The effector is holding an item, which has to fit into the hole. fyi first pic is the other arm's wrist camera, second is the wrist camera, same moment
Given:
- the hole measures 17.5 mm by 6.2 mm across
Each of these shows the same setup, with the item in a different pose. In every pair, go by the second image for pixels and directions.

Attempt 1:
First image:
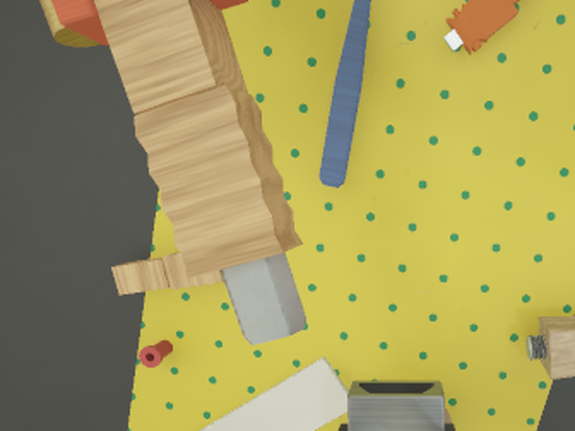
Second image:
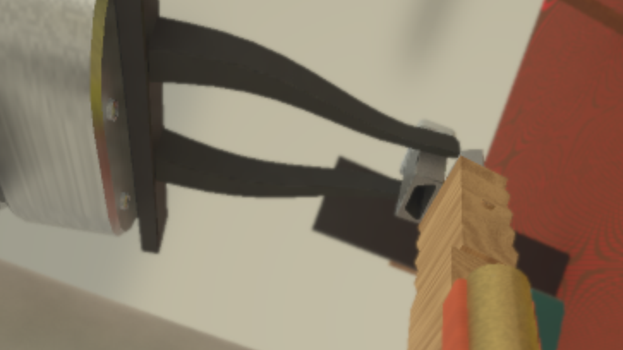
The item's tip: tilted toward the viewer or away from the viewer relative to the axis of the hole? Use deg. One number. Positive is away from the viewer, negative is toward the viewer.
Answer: 15
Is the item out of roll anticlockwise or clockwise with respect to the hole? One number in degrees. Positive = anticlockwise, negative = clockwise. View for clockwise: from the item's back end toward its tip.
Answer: -7

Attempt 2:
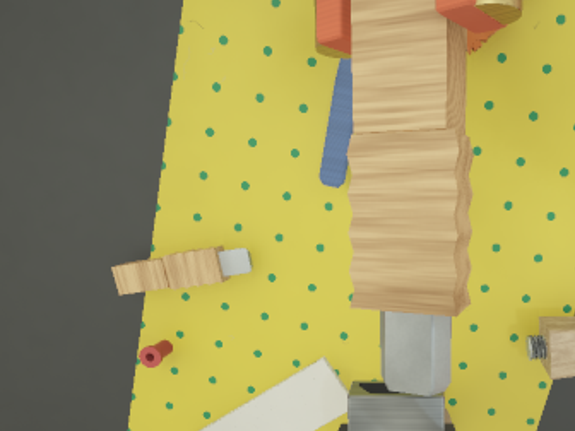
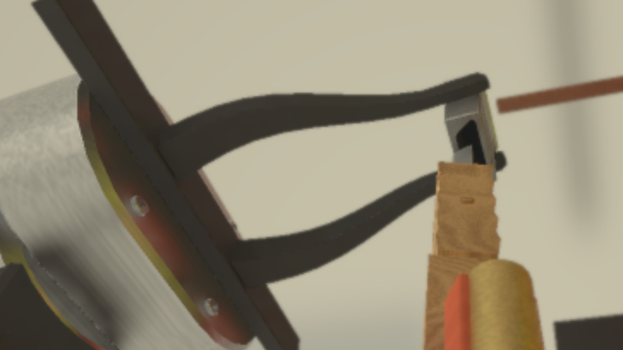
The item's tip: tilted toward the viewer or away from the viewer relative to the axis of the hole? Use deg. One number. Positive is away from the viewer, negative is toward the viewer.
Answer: 0
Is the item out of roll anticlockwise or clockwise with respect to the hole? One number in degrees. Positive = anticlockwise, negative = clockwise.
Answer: -20

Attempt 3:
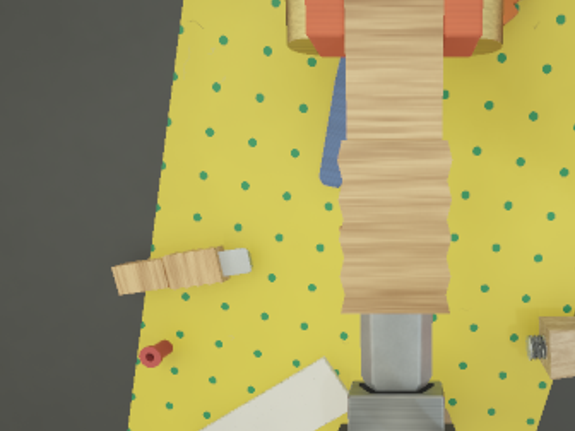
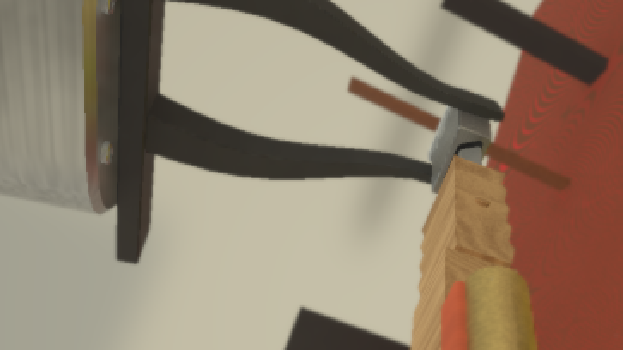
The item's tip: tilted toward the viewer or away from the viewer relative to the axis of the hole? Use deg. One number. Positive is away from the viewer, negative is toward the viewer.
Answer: 0
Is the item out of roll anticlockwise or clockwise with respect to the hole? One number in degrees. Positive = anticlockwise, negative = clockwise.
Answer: 0

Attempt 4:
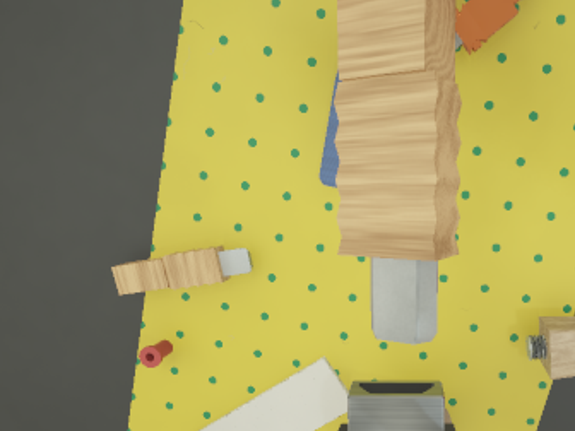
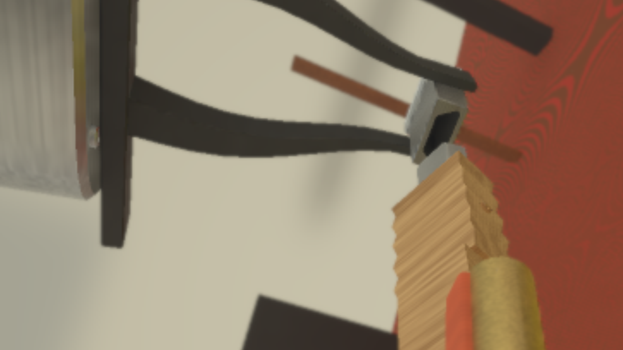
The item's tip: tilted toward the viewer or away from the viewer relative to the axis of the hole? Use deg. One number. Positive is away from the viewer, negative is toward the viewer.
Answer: 0
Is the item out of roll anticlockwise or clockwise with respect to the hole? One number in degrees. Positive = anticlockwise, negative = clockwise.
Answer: -26
